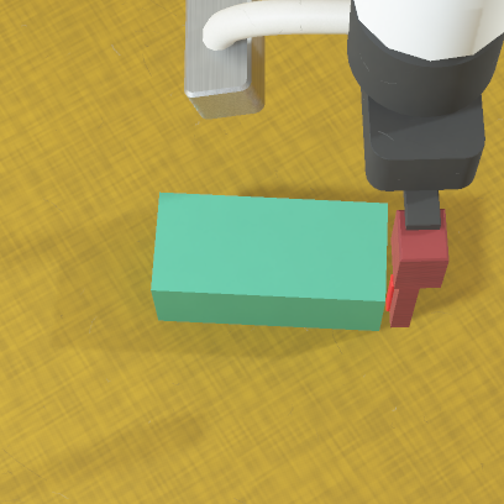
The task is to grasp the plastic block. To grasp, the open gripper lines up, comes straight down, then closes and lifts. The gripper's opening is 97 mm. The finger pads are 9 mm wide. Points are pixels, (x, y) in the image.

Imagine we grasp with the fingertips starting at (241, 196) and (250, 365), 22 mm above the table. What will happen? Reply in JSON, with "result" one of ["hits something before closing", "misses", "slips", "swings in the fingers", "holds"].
{"result": "holds"}
